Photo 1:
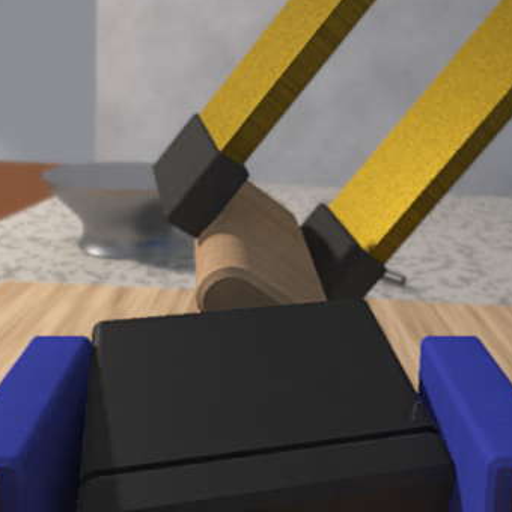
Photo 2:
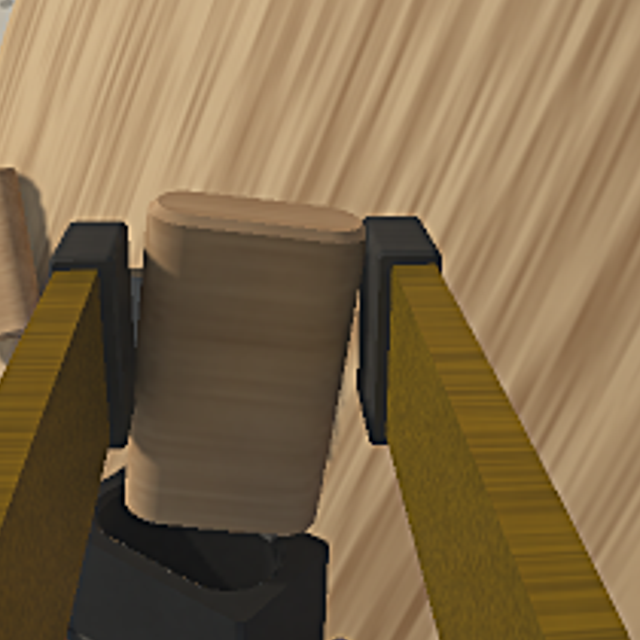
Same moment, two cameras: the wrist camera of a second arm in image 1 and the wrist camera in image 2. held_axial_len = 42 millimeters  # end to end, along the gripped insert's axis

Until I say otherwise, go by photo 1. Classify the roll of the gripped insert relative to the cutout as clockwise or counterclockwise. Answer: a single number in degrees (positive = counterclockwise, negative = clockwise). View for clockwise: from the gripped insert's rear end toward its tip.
38
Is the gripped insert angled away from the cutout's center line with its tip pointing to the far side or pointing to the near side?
Near side
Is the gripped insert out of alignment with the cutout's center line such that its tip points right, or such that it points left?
Left
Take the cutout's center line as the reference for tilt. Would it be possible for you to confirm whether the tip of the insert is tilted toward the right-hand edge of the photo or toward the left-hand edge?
It is tilted toward the left-hand edge.
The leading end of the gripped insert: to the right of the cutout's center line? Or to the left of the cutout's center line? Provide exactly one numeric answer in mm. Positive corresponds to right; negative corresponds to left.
6.5
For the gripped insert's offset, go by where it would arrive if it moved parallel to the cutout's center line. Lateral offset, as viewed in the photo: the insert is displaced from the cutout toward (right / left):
Right
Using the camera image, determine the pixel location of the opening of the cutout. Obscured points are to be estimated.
[234, 368]
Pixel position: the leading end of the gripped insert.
[271, 327]
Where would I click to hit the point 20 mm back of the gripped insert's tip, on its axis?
[257, 257]
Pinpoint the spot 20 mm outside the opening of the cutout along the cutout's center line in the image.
[215, 277]
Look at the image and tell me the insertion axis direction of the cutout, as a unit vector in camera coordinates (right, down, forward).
[0.19, 0.42, -0.89]
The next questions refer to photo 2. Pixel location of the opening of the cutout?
[185, 531]
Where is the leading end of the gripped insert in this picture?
[219, 512]
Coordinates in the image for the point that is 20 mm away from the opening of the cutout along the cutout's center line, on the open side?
[179, 408]
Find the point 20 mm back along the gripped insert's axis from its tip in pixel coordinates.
[237, 379]
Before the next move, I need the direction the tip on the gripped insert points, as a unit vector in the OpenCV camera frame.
[-0.12, 0.88, 0.46]
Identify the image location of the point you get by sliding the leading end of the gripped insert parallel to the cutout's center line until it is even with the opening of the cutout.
[221, 551]
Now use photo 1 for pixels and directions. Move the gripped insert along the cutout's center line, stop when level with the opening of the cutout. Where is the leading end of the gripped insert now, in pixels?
[282, 361]
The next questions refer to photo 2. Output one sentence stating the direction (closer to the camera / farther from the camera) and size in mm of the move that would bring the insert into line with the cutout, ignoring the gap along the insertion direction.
Move it 4.6 mm farther from the camera.
